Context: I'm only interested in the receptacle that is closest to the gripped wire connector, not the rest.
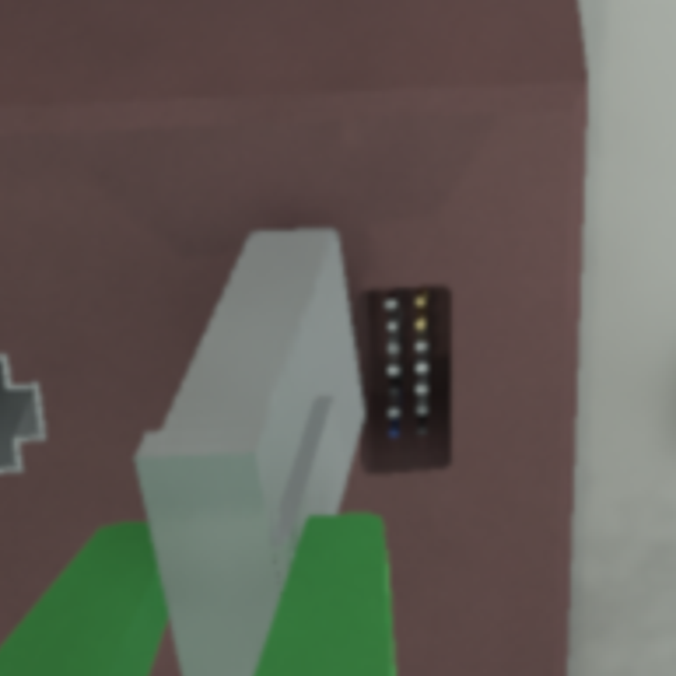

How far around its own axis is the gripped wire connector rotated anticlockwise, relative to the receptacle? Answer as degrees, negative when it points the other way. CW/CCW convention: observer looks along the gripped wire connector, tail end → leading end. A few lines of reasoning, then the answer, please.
Across its leading end, its midline runs from (265, 328) to (352, 324)
Matched to the receptacle, that would run from (265, 325) to (352, 327)
So it's rolled about 5° anticlockwise
So: 5
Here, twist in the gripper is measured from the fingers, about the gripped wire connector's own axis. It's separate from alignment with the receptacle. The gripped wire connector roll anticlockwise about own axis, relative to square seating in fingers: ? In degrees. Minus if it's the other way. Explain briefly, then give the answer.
Across its leading end, its midline runs from (265, 328) to (352, 324)
Square in the fingers, that would run from (265, 327) to (352, 324)
So it's rolled about 1° anticlockwise
So: 1
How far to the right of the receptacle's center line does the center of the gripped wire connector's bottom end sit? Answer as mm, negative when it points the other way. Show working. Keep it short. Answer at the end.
Leading end at (308, 326), receptacle at (406, 382)
Gap along the axis ≈ 1.4 mm
Pushed straight in, it lands at (310, 314)
Its miss has a component of 103.4 px to the left
Scale that way ≈ 11.51 px/mm
Offset = 103.4 / 11.51 = 9.0 mm
So: -9.0
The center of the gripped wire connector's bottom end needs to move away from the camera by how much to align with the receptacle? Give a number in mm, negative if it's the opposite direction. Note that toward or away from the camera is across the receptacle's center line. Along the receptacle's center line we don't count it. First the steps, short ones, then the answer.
Leading end at (308, 326), receptacle at (406, 382)
Gap along the axis ≈ 1.4 mm
Pushed straight in, it lands at (310, 314)
Its miss has a component of 66.8 px nearer to the camera
Scale that way ≈ 9.04 px/mm
Offset = 66.8 / 9.04 = 7.4 mm
So: 7.4
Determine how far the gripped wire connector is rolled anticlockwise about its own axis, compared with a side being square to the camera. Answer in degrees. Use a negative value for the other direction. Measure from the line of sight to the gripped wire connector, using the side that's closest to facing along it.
23
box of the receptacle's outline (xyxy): [356, 284, 452, 476]
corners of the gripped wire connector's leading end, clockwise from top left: (248, 229), (337, 226), (365, 417), (281, 421)
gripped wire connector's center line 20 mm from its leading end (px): (232, 543)
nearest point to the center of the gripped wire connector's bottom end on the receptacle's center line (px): (405, 394)
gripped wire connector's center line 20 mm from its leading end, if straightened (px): (270, 543)
